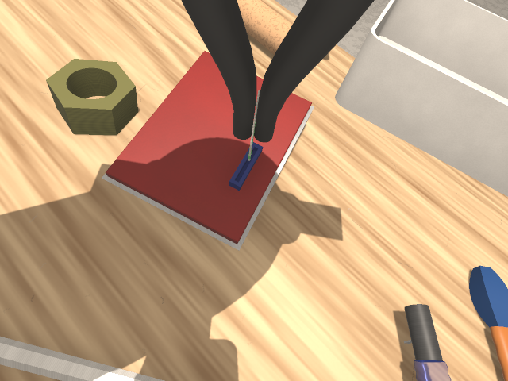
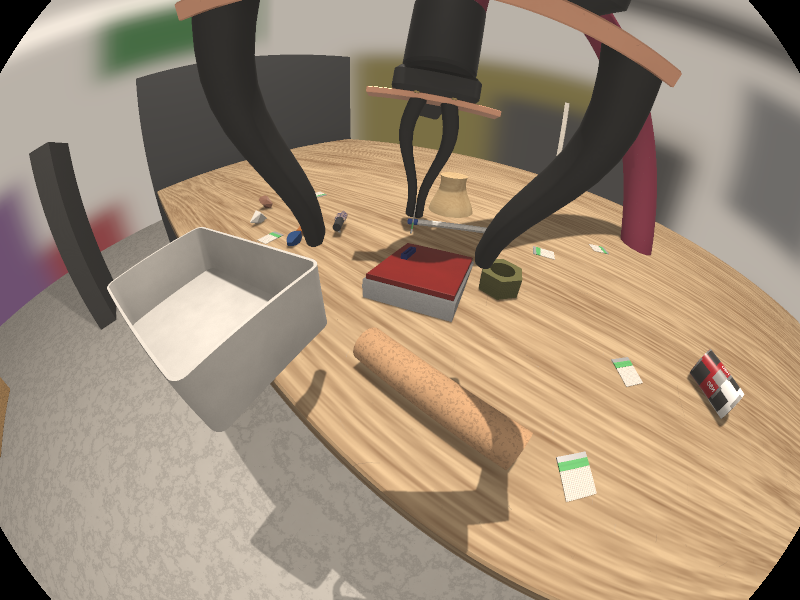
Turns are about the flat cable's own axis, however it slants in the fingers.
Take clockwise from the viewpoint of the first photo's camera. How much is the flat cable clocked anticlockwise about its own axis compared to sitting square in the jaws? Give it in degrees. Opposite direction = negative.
-1
